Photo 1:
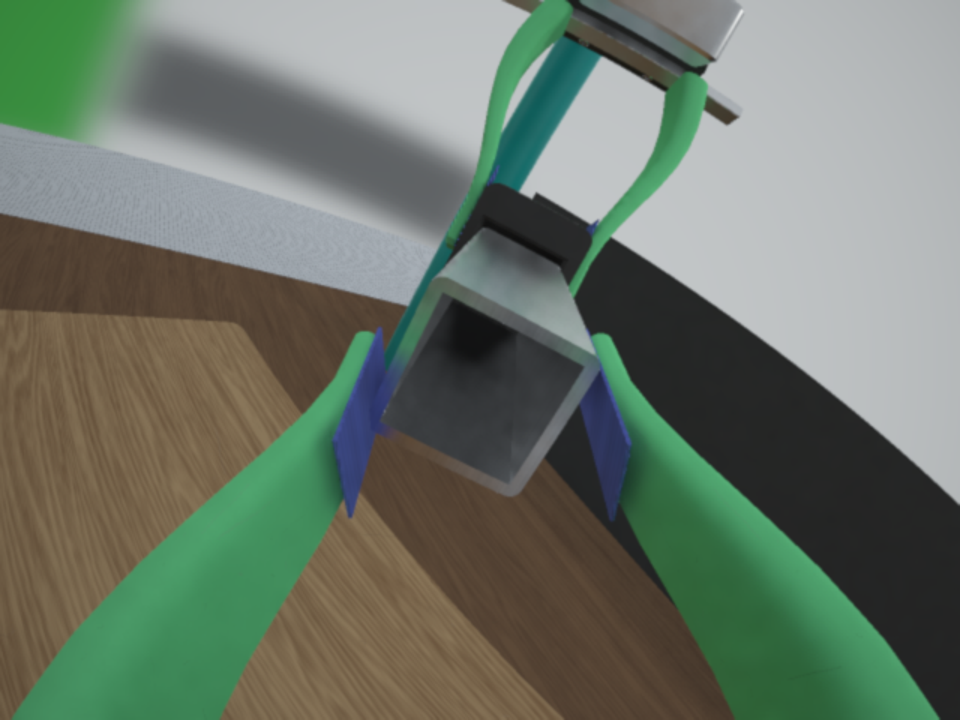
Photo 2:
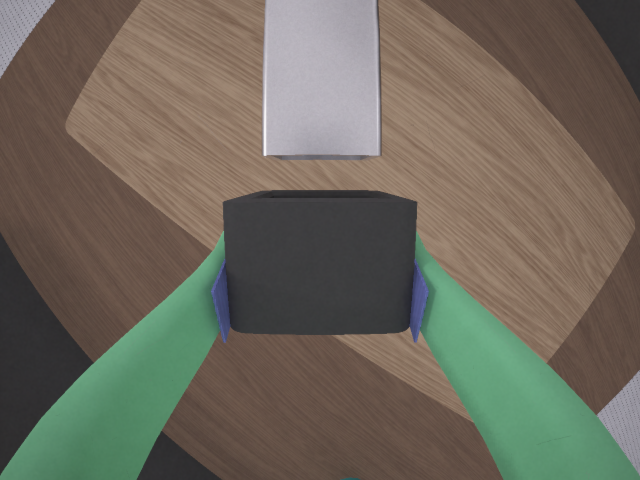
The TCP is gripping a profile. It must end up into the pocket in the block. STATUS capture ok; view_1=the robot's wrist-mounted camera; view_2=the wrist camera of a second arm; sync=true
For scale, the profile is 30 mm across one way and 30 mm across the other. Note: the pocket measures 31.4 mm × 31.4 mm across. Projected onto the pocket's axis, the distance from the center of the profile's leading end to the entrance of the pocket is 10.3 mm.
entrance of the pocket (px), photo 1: x=503, y=278
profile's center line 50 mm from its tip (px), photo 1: x=493, y=324
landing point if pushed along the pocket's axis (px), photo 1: x=502, y=280
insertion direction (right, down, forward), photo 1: [0.08, -0.33, 0.94]
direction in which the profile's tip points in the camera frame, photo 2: [0.00, 0.98, 0.18]
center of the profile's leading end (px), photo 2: x=321, y=157

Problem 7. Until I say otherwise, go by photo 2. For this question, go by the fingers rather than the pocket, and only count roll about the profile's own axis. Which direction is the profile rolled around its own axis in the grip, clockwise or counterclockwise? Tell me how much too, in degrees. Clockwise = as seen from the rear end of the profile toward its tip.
clockwise, 27°

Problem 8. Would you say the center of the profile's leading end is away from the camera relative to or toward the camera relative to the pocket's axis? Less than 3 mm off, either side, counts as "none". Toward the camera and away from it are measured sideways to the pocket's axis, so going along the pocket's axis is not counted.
none
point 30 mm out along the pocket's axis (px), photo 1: x=499, y=296
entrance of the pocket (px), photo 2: x=321, y=194
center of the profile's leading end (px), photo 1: x=501, y=285
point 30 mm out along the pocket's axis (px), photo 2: x=321, y=90
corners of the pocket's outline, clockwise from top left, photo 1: x=484, y=218, x=563, y=261, x=521, y=336, x=444, y=296
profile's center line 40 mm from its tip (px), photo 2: x=321, y=27
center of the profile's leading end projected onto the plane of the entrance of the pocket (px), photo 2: x=321, y=193

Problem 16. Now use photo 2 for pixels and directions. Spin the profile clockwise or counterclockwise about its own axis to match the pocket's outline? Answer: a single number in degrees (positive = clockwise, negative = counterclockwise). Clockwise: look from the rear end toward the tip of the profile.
0
